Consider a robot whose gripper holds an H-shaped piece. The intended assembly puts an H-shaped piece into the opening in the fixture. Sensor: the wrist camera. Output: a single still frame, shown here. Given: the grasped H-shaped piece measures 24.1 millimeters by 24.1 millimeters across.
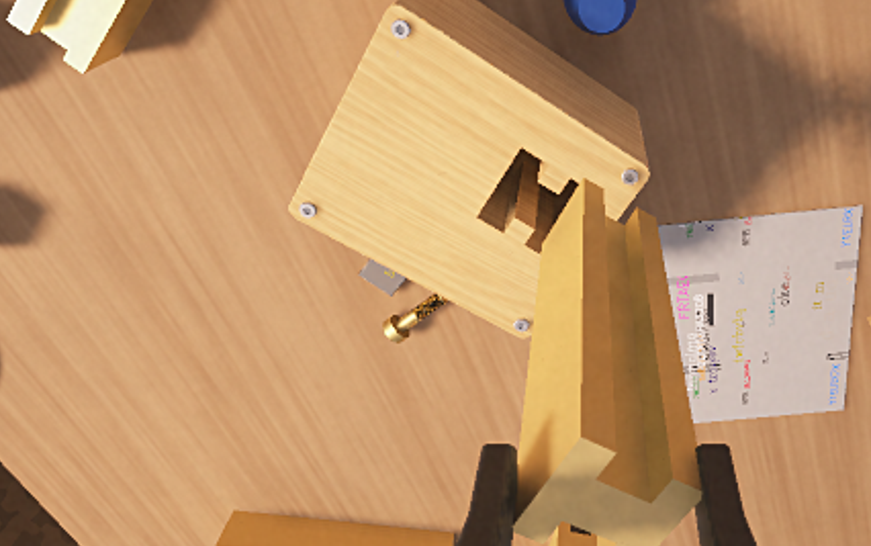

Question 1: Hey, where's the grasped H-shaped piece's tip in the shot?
(598, 231)
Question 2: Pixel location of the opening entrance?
(536, 206)
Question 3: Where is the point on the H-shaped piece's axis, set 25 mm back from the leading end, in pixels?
(599, 272)
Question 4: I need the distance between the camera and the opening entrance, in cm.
24.5 cm
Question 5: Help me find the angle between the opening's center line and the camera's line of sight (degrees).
24 degrees
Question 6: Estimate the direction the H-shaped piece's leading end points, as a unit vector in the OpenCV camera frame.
[-0.01, -0.53, 0.85]
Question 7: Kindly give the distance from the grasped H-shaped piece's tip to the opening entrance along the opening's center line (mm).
20.8 mm
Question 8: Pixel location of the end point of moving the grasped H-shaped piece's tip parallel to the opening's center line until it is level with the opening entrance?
(597, 202)
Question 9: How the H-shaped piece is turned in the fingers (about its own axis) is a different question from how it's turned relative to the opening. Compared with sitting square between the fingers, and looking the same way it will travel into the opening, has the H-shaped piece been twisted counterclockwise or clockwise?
clockwise
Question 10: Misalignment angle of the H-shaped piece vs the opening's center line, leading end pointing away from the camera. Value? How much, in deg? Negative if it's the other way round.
1
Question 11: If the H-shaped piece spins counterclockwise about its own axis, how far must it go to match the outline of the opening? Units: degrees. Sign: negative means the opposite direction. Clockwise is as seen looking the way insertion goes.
-3
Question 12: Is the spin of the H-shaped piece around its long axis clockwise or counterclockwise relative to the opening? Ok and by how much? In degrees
counterclockwise, 3 degrees
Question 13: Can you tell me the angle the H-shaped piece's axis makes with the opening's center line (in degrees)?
1 degree
